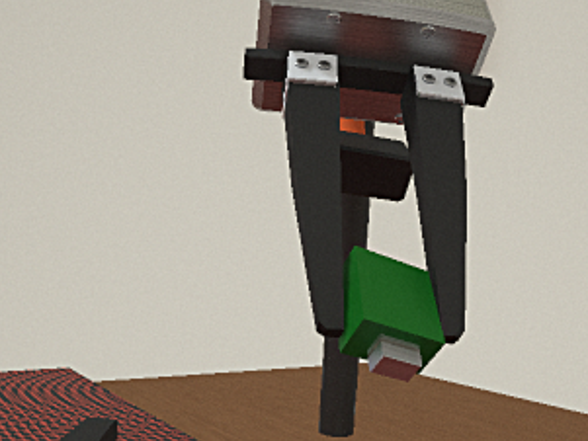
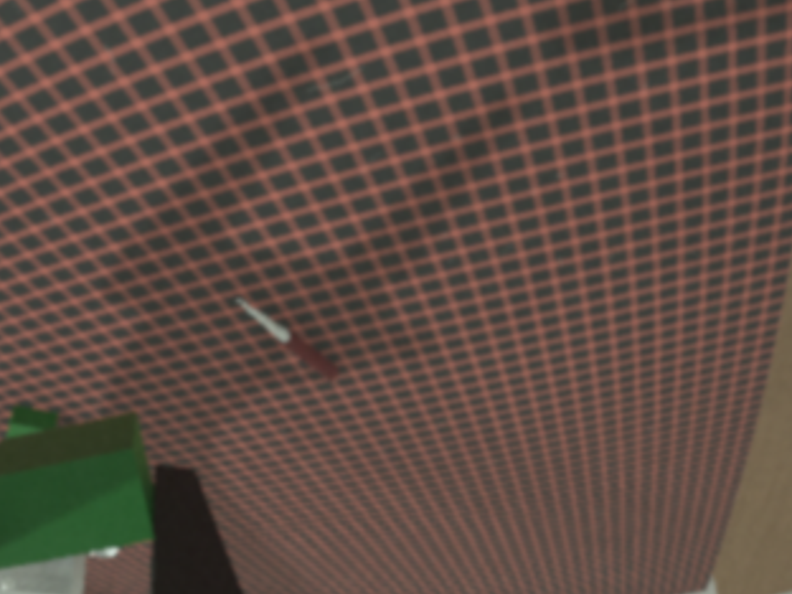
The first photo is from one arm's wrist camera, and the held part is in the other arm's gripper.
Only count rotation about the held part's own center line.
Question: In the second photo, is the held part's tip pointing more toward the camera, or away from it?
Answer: away

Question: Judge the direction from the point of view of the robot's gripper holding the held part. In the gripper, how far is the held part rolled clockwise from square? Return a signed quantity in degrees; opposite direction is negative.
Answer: -18
